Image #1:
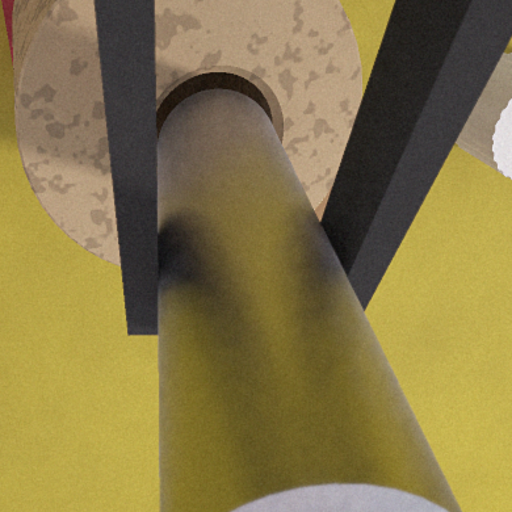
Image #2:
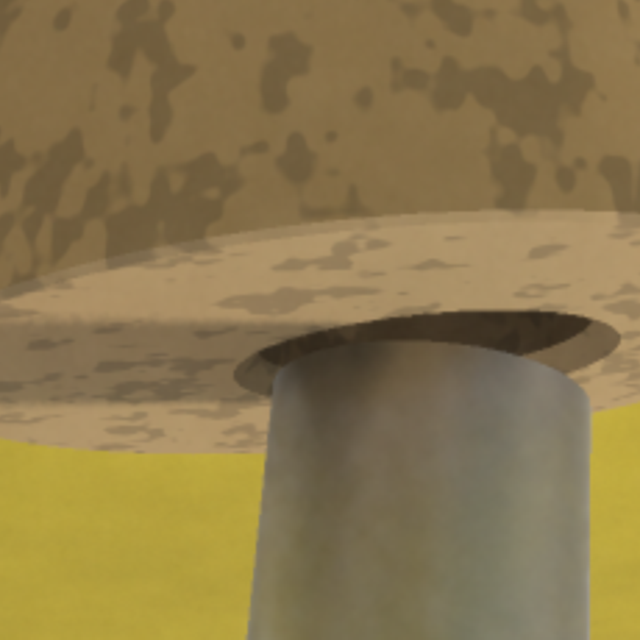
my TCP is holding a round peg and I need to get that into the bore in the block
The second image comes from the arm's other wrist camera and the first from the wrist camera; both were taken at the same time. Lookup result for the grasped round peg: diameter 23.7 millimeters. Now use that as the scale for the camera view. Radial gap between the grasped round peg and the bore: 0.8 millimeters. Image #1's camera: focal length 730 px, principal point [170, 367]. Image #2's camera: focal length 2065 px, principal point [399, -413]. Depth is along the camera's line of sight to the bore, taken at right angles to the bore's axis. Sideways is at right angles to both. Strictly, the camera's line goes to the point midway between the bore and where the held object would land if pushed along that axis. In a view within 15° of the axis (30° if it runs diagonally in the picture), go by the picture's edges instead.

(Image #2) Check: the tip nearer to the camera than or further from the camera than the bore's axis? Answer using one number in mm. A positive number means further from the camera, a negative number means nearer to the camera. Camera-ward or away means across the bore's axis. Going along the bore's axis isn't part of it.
1.3
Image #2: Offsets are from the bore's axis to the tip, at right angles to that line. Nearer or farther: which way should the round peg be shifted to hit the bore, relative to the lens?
Nearer
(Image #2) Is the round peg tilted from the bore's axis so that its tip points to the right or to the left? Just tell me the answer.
Right
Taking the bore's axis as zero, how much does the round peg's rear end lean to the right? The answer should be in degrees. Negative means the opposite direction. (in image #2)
-9
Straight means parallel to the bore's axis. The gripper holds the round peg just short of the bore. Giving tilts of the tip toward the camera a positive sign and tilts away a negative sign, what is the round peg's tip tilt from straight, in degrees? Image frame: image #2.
-8°
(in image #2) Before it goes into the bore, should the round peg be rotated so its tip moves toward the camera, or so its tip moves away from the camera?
It should be rotated so its tip moves toward the camera.
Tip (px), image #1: [216, 150]
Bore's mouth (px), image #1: [213, 139]
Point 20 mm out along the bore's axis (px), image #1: [237, 184]
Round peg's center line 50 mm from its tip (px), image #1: [241, 257]
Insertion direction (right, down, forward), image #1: [-0.17, -0.64, 0.75]
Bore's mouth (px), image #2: [427, 360]
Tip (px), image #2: [431, 399]
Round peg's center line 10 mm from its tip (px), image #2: [423, 541]
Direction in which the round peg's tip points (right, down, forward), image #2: [0.07, -0.77, 0.64]
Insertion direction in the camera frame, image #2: [-0.09, -0.84, 0.54]
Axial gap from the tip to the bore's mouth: 2.5 mm
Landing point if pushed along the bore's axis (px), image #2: [428, 364]
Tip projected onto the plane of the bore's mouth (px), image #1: [213, 145]
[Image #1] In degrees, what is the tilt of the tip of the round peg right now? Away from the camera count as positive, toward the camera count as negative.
+11°
